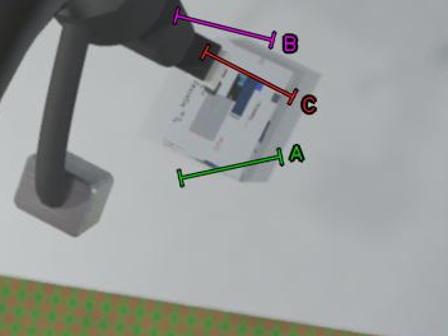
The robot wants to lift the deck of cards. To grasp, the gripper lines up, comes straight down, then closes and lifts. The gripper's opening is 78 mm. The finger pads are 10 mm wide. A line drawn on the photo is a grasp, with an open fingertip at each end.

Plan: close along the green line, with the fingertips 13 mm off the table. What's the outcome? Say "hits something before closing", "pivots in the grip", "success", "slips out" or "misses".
slips out
